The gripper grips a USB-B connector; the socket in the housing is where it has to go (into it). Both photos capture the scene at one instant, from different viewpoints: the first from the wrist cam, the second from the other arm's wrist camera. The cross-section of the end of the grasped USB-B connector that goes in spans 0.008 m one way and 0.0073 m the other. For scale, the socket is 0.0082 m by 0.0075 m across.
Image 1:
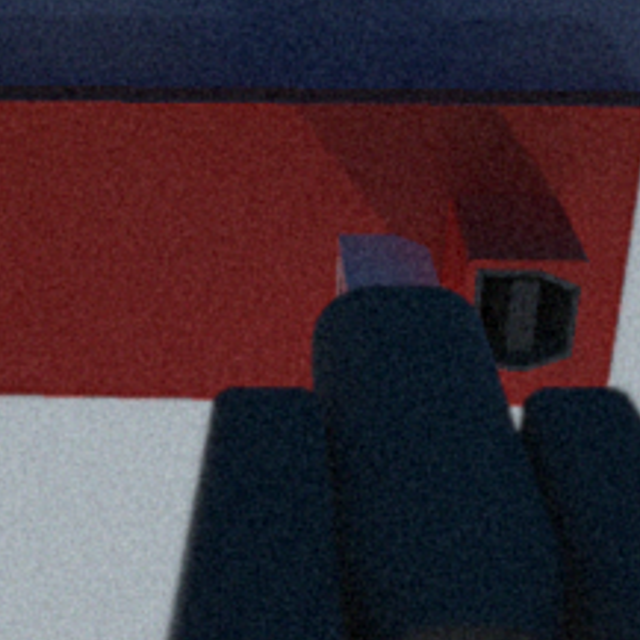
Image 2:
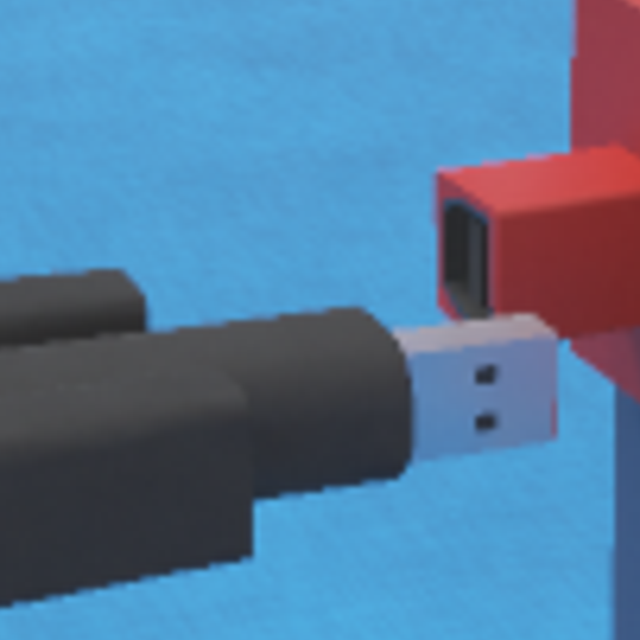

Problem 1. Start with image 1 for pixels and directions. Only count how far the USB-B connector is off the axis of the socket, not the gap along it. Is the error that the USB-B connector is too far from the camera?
No
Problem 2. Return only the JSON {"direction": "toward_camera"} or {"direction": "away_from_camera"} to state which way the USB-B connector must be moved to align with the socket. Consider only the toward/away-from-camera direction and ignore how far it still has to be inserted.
{"direction": "away_from_camera"}
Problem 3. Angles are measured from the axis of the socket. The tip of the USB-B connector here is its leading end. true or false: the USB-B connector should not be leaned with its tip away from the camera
false
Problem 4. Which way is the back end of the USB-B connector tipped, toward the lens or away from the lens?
Away from the lens
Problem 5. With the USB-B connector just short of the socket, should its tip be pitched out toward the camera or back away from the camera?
Back away from the camera
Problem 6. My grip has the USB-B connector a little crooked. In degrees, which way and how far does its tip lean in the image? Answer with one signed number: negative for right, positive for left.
2°
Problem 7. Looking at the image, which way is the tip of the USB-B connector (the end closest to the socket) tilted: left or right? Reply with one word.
left
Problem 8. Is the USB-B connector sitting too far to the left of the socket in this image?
Yes
